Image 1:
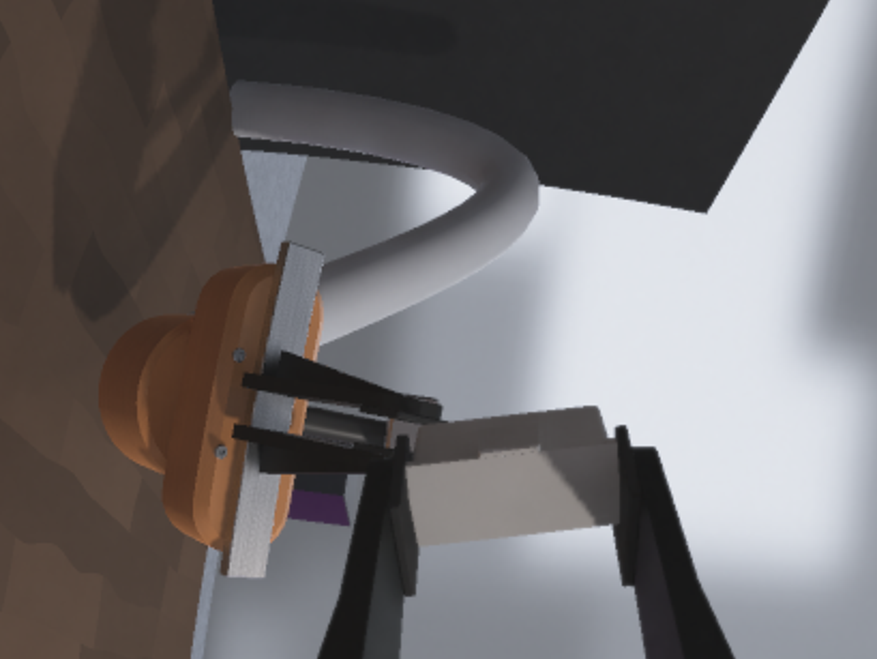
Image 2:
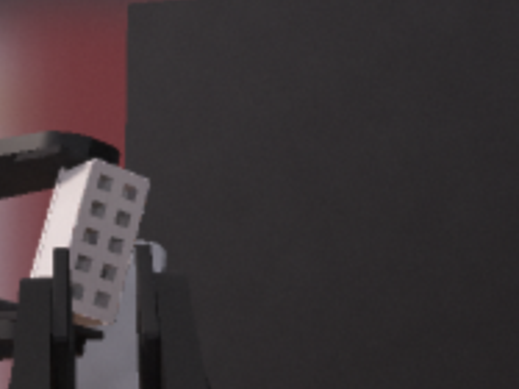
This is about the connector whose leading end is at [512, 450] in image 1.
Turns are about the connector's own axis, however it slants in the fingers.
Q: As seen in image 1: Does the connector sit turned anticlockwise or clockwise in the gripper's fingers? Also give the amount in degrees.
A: 4° anticlockwise
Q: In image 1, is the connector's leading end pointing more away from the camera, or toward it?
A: Away
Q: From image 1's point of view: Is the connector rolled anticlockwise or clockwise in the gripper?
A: Anticlockwise
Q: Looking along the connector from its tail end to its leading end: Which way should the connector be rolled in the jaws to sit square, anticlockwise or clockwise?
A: Clockwise
